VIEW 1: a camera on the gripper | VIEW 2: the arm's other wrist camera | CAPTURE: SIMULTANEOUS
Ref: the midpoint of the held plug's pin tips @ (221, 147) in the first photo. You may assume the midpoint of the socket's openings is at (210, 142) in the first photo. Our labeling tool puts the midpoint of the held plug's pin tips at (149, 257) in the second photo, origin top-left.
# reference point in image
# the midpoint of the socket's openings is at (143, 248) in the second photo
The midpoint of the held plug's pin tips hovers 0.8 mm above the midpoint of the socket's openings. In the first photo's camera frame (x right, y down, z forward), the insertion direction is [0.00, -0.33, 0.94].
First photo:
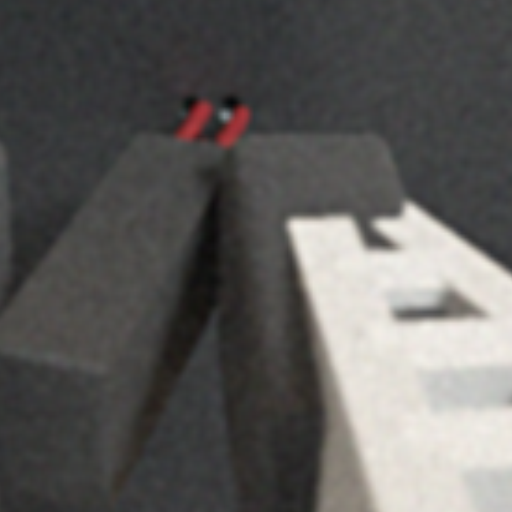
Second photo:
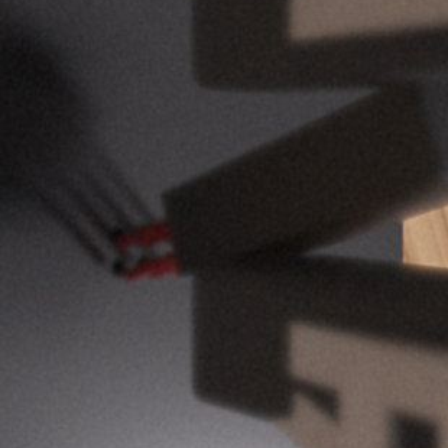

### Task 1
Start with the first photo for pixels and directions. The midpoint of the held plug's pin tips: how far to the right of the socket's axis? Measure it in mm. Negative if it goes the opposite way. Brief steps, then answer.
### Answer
Tip at (221, 147), socket at (210, 142)
Gap along the axis ≈ 0.8 mm
Pushed straight in, it lands at (220, 142)
Its miss has a component of 9.9 px to the right
Scale that way ≈ 15.49 px/mm
Offset = 9.9 / 15.49 = 0.6 mm
Answer: 0.6
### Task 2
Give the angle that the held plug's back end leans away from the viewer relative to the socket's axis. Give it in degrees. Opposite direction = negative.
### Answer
-4
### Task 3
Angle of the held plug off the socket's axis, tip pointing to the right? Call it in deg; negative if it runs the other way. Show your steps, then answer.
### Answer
Tip at (221, 147)
30 mm back along its center line: (47, 429)
If it were straight, that would be at (265, 457)
The difference has a component of 213.1 px to the left
At about 21.98 px/mm, that's 213.1 / 21.98 = 9.7 mm
Its back end leans asin(9.7 / 30) = 19° that way, so its tip points to the right
Answer: 19
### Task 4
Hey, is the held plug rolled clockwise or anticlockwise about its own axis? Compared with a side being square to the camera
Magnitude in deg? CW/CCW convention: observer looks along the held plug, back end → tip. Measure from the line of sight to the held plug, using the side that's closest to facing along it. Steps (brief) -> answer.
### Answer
Across its tip, its midline runs from (196, 144) to (245, 151)
Square to the camera, that would run from (199, 134) to (242, 160)
So it's rolled about 25° anticlockwise
Answer: 25° anticlockwise
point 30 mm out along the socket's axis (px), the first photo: (249, 447)
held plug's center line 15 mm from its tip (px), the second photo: (283, 203)
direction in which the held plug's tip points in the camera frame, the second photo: [-0.57, 0.33, 0.75]
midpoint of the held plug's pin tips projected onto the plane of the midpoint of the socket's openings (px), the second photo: (143, 256)
